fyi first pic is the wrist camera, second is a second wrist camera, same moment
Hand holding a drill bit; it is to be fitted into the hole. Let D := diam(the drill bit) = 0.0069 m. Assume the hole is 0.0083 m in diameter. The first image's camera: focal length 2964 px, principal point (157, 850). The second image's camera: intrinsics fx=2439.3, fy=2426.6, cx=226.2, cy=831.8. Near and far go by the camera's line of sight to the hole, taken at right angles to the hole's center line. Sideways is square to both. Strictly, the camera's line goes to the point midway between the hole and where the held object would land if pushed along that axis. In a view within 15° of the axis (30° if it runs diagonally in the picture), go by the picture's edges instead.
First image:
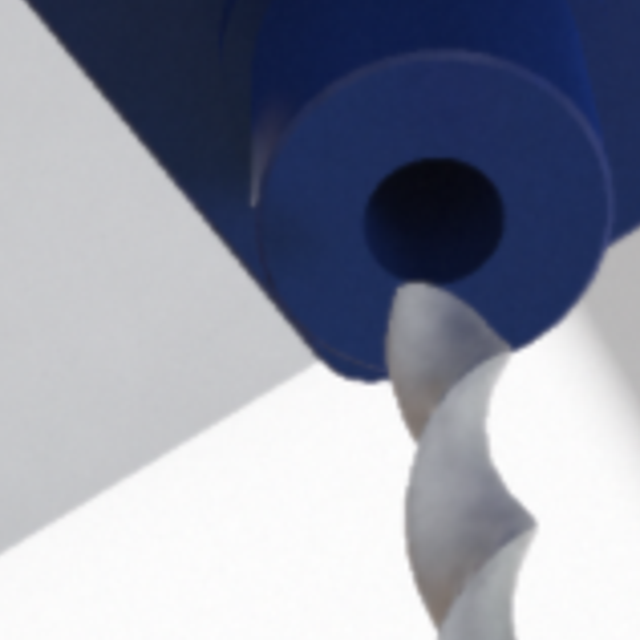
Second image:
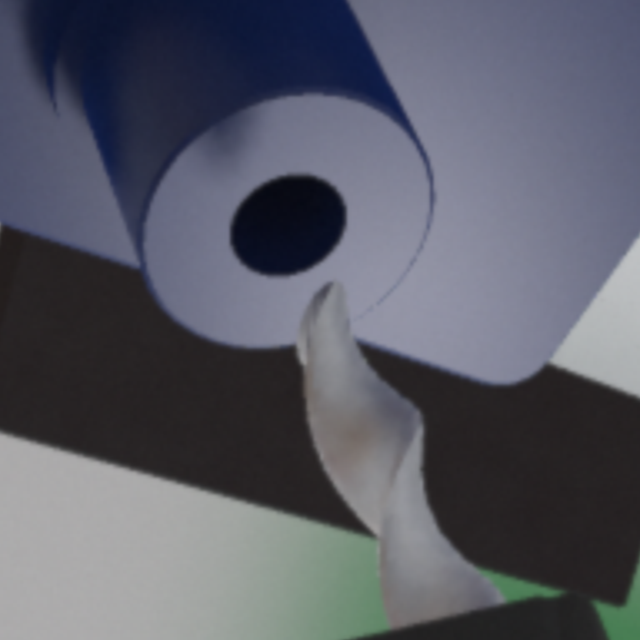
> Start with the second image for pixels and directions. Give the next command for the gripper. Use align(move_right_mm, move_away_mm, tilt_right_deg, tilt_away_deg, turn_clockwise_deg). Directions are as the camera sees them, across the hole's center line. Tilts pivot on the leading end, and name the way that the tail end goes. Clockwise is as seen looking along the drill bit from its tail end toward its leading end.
align(0.5, 0.0, 0, 0, 0)
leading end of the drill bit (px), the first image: (445, 321)
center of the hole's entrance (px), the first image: (434, 222)
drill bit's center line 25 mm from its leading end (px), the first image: (476, 571)
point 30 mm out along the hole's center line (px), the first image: (469, 498)
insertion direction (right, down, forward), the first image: [0.01, -0.63, 0.77]
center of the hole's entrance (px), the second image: (288, 226)
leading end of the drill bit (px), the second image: (322, 324)
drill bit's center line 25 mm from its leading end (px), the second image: (430, 575)
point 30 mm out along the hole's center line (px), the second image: (410, 508)
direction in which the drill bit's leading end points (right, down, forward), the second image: [-0.23, -0.73, 0.64]
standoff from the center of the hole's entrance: 10.8 mm
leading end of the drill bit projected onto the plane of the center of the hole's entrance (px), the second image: (281, 229)
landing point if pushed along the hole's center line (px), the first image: (433, 230)
